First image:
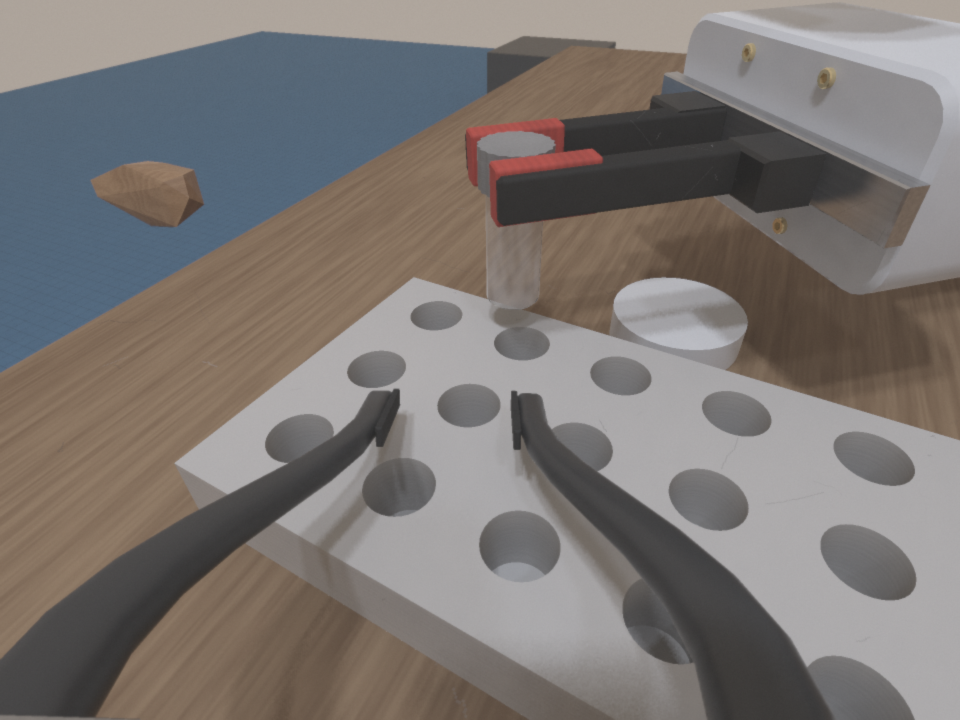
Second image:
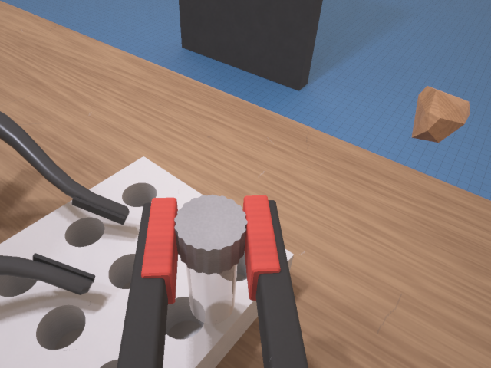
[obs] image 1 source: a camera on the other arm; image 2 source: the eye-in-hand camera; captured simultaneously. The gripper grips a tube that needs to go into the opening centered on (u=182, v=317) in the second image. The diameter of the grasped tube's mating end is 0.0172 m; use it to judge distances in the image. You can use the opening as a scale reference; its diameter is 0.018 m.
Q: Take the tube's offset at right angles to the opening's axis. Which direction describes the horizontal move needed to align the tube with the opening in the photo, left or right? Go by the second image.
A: Left
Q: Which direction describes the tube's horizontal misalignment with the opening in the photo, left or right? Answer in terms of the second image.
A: Right
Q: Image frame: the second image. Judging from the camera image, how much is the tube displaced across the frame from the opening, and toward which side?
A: 11.9 mm toward the right
